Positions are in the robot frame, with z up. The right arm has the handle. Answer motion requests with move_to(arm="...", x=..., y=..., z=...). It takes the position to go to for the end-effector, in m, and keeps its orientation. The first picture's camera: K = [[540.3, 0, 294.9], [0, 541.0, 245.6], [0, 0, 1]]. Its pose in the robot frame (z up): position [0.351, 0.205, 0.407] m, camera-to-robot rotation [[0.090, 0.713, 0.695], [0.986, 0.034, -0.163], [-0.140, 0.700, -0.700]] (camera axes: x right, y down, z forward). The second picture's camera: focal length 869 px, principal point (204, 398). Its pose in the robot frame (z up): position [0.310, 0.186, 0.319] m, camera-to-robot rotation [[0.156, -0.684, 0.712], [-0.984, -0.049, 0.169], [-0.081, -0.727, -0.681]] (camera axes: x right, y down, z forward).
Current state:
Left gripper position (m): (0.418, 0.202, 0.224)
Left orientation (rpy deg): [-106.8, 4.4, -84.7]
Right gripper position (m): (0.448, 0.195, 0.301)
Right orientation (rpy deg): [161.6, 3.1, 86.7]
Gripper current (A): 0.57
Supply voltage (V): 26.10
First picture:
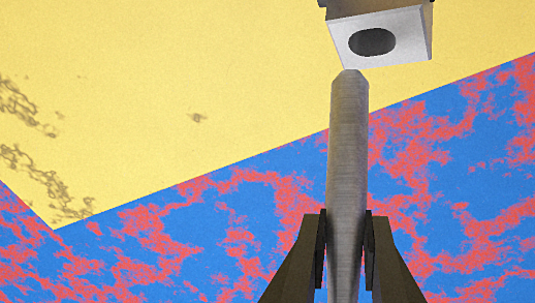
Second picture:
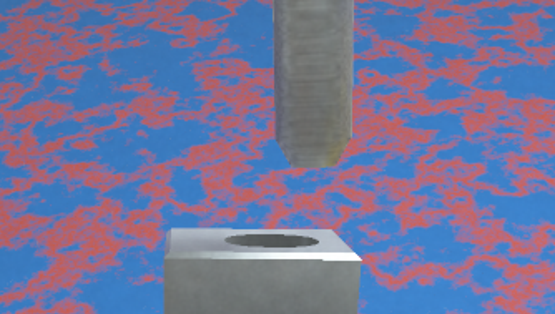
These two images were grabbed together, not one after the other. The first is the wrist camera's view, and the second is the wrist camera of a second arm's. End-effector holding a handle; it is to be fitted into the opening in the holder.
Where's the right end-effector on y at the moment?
0.195
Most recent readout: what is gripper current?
0.57 A
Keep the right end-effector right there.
move_to(arm="right", x=0.448, y=0.195, z=0.301)
